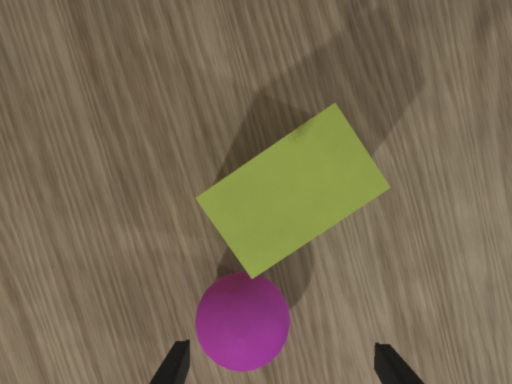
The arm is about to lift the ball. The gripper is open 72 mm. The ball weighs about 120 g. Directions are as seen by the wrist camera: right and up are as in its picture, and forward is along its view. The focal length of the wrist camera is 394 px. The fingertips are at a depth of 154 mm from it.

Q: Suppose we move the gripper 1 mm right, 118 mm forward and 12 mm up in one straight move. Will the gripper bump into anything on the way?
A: No.

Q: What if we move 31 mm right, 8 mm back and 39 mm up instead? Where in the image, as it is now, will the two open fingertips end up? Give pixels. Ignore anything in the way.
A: (269, 257) and (463, 259)

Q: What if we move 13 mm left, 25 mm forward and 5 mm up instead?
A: (171, 319) and (328, 322)

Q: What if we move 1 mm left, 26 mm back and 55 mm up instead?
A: (172, 216) and (393, 219)

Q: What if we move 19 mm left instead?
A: (142, 352) and (325, 355)
